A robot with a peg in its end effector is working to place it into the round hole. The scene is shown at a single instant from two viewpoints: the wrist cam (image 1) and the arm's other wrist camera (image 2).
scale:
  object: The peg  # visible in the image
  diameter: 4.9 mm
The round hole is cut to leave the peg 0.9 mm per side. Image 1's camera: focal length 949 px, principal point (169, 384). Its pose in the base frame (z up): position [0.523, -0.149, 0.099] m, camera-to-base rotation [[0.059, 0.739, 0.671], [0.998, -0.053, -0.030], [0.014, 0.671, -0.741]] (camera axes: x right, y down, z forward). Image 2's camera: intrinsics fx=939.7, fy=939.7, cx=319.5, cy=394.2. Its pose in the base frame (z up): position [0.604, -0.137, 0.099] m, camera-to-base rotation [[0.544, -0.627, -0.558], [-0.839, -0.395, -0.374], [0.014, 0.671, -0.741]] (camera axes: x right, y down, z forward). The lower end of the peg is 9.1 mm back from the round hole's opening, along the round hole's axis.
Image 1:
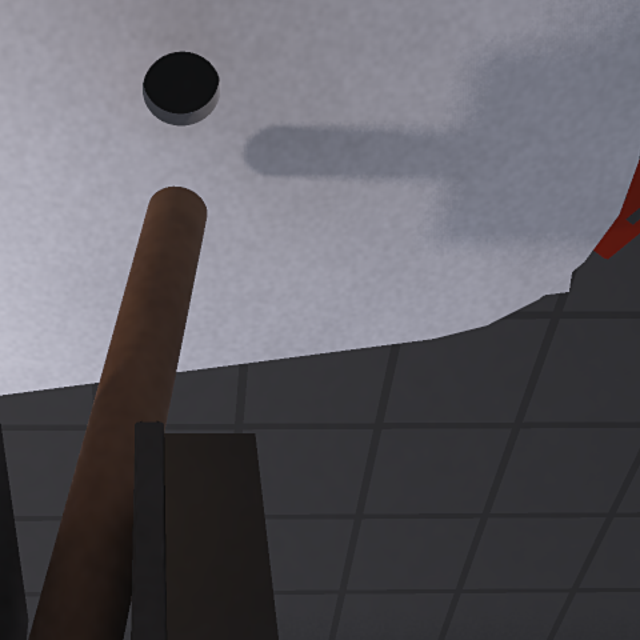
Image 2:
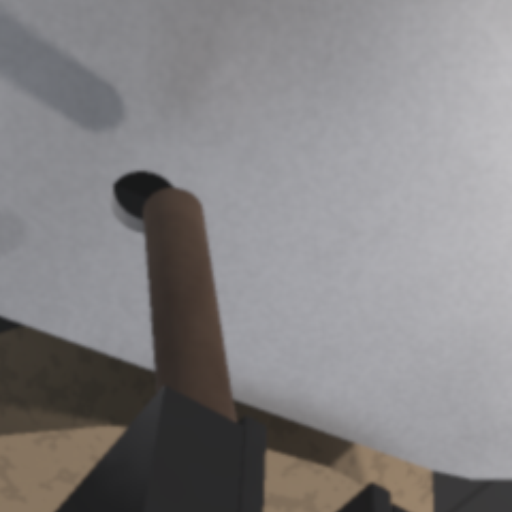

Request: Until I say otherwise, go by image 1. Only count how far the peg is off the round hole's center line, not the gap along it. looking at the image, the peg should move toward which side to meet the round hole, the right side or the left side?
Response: the right side
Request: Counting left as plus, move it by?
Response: -1 mm
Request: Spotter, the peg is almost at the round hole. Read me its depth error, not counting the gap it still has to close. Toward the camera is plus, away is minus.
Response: -6 mm
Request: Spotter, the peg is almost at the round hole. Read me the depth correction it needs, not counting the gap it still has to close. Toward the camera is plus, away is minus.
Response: +6 mm
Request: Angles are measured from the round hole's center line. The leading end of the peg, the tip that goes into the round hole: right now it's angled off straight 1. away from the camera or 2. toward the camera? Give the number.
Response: 2
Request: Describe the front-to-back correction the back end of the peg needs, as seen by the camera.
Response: Leaning toward the camera
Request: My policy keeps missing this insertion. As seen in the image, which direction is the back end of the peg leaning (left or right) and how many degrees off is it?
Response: Left, 9.2 degrees
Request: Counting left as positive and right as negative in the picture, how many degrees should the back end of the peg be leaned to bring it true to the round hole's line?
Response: -9.2°
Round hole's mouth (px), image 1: (181, 89)
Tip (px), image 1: (178, 209)
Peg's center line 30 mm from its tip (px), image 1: (108, 501)
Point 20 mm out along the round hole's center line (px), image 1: (188, 218)
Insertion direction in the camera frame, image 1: [-0.01, -0.67, 0.74]
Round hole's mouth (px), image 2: (145, 203)
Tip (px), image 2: (173, 211)
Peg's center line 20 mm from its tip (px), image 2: (192, 379)
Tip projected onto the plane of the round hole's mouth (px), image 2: (183, 157)
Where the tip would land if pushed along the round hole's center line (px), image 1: (176, 154)
